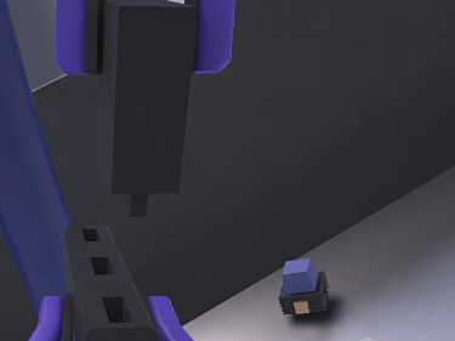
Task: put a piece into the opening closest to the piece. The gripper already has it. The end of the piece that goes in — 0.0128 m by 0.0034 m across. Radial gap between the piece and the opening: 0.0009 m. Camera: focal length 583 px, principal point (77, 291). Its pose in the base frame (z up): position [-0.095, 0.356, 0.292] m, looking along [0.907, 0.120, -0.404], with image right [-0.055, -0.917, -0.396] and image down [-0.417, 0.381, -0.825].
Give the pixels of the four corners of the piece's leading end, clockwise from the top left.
(120, 196), (135, 196), (145, 216), (129, 217)
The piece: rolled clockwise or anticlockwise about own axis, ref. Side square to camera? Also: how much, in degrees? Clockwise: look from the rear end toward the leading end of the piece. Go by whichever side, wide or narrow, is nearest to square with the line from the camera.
Anticlockwise, 11.1 degrees
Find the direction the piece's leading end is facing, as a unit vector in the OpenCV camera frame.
[-0.01, 0.88, 0.48]
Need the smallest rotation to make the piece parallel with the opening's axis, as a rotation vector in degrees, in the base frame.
[0, 6, 3]
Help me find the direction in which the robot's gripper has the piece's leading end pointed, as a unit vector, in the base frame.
[0.07, 0.40, -0.91]
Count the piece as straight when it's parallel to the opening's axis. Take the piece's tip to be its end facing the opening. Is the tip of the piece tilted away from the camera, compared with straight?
Yes
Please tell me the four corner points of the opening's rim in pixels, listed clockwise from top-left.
(101, 297), (123, 296), (133, 322), (109, 323)
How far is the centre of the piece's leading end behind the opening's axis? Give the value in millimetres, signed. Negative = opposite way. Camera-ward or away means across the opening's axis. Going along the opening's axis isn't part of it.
0
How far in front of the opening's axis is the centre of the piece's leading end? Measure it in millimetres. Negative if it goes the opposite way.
0
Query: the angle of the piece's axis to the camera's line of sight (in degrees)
69.6 degrees
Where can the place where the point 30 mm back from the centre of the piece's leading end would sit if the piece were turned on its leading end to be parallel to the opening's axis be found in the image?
(138, 54)
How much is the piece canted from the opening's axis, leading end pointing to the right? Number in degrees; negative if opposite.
-1.3
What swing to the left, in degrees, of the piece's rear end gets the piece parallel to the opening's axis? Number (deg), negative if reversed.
1.3
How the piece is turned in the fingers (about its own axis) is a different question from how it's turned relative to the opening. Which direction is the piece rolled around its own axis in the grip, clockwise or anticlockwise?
Anticlockwise
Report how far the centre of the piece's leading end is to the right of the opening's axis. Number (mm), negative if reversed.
3
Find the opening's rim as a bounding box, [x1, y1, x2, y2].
[101, 296, 133, 323]
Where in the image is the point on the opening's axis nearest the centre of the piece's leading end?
(119, 206)
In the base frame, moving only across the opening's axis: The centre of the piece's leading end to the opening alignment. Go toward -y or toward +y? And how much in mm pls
+y, 3 mm
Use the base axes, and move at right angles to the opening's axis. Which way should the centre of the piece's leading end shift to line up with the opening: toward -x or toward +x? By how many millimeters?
0 mm
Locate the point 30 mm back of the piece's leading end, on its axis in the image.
(142, 55)
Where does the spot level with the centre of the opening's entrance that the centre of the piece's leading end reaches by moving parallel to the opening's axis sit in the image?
(129, 308)
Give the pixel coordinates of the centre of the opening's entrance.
(116, 309)
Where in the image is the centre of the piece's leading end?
(132, 206)
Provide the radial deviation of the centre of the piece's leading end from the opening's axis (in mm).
3 mm
